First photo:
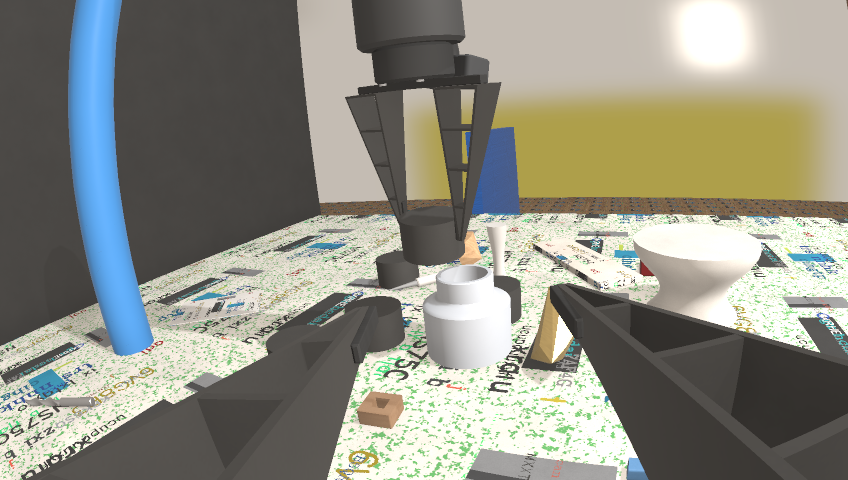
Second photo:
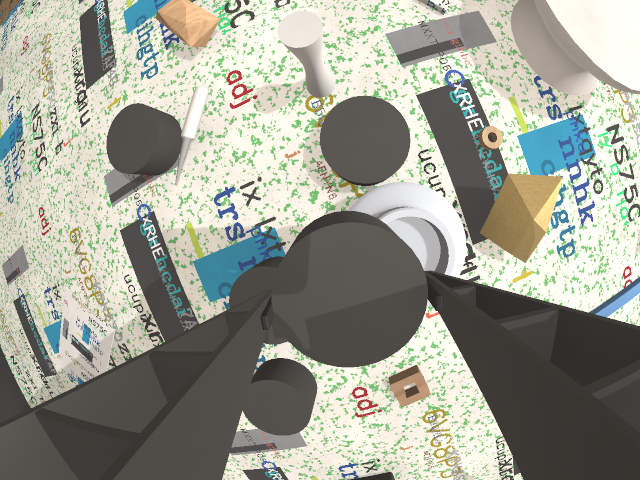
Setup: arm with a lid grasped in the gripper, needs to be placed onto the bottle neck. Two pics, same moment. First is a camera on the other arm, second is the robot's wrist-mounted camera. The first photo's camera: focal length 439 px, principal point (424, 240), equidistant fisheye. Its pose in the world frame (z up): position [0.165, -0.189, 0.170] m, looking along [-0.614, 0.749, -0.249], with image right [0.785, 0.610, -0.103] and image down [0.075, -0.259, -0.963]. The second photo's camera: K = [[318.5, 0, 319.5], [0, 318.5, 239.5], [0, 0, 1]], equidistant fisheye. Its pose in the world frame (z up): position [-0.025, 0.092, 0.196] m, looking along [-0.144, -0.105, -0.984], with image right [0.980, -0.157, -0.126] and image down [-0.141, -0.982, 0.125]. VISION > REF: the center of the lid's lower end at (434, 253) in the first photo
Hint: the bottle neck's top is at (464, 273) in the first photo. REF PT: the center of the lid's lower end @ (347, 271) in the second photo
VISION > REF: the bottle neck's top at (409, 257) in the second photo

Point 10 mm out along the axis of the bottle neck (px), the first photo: (463, 260)
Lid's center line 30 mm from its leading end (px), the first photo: (430, 215)
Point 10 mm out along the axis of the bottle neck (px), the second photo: (413, 262)
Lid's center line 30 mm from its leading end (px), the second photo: (350, 301)
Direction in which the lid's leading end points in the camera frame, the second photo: [0.05, -0.20, 0.98]
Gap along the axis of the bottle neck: 13 mm
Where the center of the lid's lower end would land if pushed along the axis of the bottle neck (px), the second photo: (348, 264)
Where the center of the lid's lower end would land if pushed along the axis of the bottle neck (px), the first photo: (435, 269)

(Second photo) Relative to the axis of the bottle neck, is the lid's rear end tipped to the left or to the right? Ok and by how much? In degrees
Right, 4°

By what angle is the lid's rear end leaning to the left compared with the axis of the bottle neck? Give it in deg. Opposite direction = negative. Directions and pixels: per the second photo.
-4

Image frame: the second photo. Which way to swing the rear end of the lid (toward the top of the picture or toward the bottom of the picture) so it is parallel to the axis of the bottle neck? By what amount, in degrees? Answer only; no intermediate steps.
Up, 4°

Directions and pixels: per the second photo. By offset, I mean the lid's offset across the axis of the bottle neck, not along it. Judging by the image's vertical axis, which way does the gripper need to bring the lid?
Up

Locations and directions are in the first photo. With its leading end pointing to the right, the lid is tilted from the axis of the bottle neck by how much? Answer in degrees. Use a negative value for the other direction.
0

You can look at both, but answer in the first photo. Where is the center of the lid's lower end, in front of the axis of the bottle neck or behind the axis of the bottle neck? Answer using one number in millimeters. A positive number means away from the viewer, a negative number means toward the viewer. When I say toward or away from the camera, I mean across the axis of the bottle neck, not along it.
16
